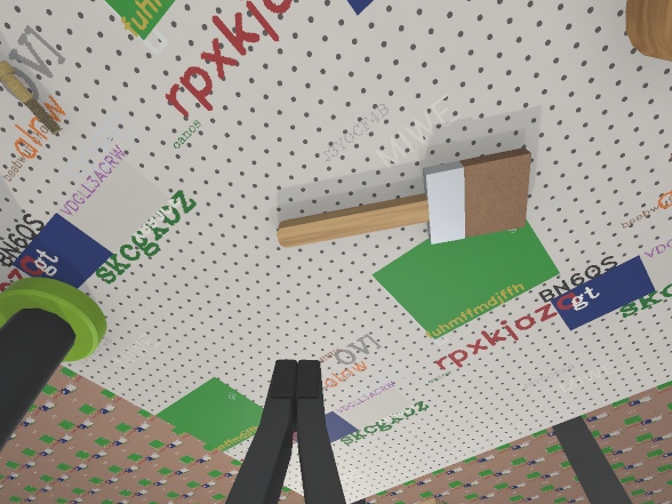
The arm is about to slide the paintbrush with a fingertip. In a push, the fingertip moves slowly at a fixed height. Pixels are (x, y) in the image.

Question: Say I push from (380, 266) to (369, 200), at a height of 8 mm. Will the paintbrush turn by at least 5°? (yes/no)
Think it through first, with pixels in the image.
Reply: In the image, it goes mostly up.
The center of mass is at (428, 207).
The push's line passes left of the center of mass.
Pushing up, left of the center of mass, turns it clockwise.
Answer: yes
